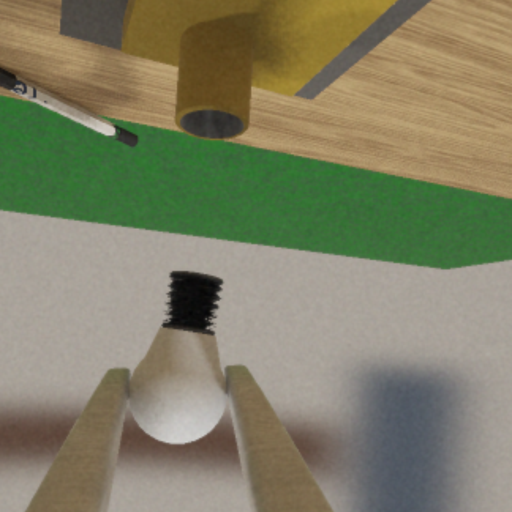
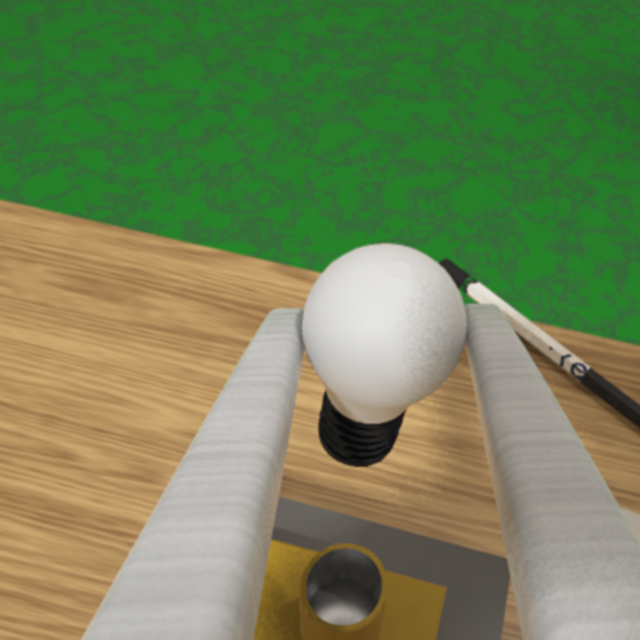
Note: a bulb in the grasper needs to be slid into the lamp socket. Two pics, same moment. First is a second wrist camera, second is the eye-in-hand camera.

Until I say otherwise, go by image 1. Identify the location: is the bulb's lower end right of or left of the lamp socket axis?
left

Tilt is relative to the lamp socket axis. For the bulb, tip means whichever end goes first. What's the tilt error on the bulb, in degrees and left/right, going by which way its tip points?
5° right

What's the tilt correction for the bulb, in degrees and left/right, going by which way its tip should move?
5° left

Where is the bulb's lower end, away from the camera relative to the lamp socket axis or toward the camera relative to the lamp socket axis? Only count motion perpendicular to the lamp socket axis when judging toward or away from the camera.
away
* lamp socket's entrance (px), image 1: [211, 125]
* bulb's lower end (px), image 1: [197, 276]
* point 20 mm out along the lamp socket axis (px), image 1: [207, 197]
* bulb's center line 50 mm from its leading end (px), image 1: [170, 441]
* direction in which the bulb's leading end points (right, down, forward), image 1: [0.16, -0.99, 0.05]
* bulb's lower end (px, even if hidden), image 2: [356, 432]
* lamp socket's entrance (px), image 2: [344, 585]
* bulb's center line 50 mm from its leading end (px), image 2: [399, 270]
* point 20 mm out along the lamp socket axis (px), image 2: [347, 546]
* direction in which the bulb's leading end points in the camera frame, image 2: [-0.21, 0.71, 0.67]
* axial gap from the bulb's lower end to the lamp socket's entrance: 39.7 mm
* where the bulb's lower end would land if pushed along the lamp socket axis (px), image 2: [349, 522]
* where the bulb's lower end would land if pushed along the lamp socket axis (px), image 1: [205, 146]
